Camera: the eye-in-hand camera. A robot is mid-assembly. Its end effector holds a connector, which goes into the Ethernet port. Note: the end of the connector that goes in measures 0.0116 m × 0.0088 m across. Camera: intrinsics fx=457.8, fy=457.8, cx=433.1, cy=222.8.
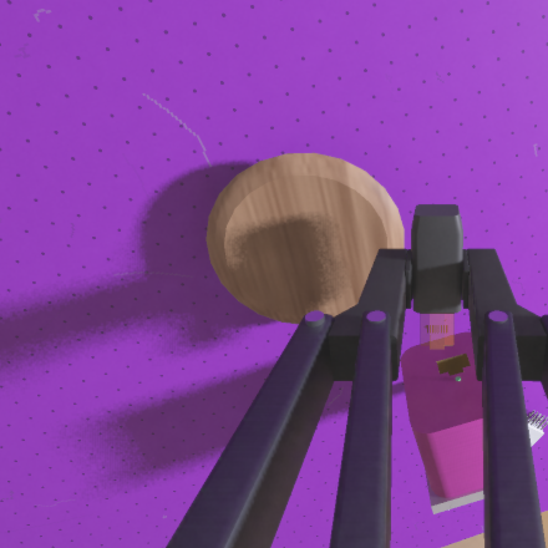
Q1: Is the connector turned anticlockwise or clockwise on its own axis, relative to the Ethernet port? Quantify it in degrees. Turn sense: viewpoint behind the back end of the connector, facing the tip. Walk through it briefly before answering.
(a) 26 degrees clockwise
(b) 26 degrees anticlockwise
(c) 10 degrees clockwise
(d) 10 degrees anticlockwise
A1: Across its tip, its midline runs from x=420, y=339 to x=453, y=339
Matched to the Ethernet port, that would run from x=421, y=341 to x=453, y=338
So it's rolled about 10° clockwise
So: c
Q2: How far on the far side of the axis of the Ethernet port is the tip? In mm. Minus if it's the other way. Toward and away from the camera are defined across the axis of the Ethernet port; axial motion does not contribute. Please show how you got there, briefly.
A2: Tip at x=437, y=339, Ethernet port at x=453, y=363
Gap along the axis ≈ 18.4 mm
Pushed straight in, it lands at x=446, y=377
Its miss has a component of 12.1 px nearer to the camera
Scale that way ≈ 1.89 px/mm
Offset = 12.1 / 1.89 = 6.4 mm
So: -6.4
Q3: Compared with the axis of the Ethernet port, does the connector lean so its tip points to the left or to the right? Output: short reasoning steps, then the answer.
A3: Tip at x=437, y=339
30 mm back along its center line: x=437, y=265
If it were straight, that would be at x=419, y=269
The difference has a component of 18.4 px to the right
At about 3.03 px/mm, that's 18.4 / 3.03 = 6.1 mm
Its back end leans asin(6.1 / 30) = 12° that way, so its tip points to the left
So: left
